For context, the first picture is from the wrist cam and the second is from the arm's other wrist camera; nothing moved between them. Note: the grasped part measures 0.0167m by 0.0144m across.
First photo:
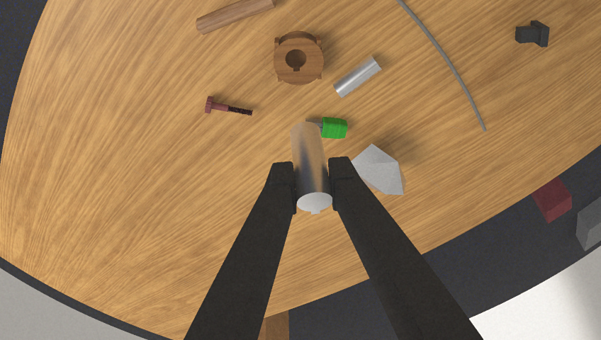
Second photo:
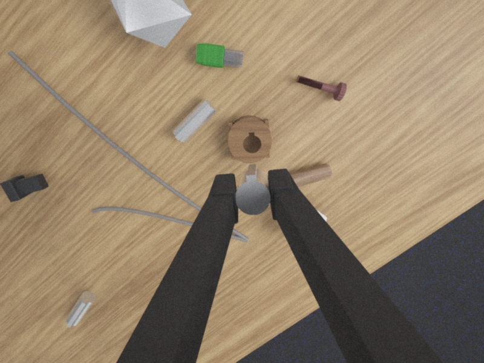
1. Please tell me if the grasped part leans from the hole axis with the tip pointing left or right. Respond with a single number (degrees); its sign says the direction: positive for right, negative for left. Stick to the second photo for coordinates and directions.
3
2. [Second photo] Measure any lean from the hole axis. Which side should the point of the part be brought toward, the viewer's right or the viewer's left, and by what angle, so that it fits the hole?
The viewer's left, 3°
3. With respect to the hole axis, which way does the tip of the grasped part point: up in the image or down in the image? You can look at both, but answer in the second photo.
Down
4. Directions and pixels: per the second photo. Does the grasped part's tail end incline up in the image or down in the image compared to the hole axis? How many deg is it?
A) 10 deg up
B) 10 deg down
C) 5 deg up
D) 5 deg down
A
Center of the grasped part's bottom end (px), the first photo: [305, 132]
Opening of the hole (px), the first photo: [295, 59]
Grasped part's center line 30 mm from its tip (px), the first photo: [312, 185]
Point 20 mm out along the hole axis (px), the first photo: [296, 70]
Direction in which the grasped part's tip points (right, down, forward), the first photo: [-0.09, -0.79, 0.61]
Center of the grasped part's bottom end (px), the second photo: [254, 181]
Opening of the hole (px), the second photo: [252, 144]
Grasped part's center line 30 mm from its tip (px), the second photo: [253, 193]
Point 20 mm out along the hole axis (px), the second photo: [253, 150]
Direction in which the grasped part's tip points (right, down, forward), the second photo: [0.06, -0.17, 0.98]
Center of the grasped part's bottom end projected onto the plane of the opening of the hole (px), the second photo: [249, 144]
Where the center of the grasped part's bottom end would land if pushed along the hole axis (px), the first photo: [298, 59]
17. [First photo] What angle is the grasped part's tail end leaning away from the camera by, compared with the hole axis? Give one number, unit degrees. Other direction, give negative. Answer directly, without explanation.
10
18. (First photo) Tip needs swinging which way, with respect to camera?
Away from the camera.
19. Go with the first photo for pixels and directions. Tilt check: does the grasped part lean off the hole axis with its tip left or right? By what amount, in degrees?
Left, 3 deg
